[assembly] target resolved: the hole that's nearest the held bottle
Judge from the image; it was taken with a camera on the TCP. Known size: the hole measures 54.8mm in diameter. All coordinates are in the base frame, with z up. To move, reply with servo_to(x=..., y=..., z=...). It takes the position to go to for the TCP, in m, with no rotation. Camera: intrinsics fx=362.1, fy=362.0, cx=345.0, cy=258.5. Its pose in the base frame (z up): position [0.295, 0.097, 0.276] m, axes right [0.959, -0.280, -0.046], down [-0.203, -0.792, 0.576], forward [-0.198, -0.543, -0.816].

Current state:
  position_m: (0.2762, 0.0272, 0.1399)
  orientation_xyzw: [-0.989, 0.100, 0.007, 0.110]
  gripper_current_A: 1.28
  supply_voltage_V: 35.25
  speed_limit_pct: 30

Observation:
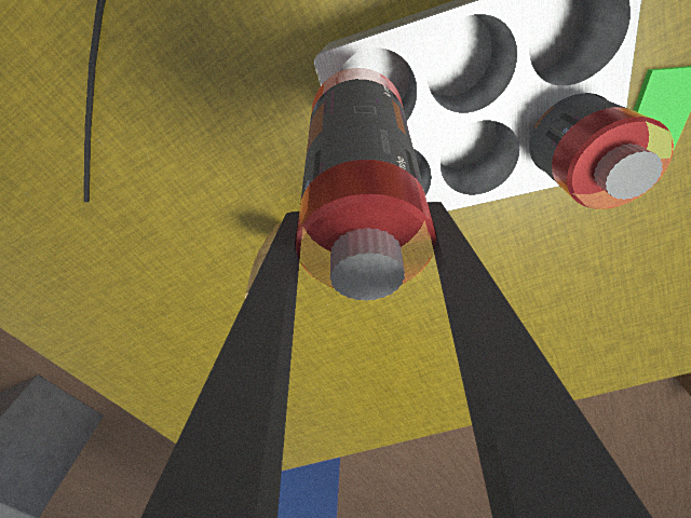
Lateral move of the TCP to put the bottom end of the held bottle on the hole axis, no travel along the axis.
servo_to(x=0.2880, y=0.0278, z=0.1399)
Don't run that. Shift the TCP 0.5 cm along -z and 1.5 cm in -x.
servo_to(x=0.2612, y=0.0272, z=0.1349)
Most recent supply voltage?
35.25 V
